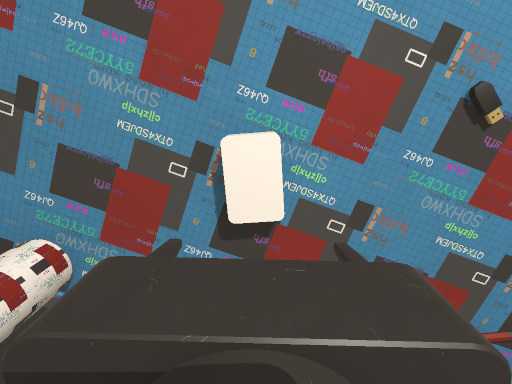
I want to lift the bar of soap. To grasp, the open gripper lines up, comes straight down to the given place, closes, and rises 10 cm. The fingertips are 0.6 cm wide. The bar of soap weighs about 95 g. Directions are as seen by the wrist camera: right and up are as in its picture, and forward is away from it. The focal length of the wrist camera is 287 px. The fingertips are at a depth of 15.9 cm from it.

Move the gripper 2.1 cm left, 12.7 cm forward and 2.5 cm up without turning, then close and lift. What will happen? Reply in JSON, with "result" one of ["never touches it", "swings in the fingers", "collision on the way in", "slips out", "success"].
{"result": "collision on the way in"}

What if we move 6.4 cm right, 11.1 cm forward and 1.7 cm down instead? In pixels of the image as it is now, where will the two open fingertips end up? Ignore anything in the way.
(279, 240) and (369, 242)

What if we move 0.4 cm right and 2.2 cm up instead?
(188, 203) and (340, 206)
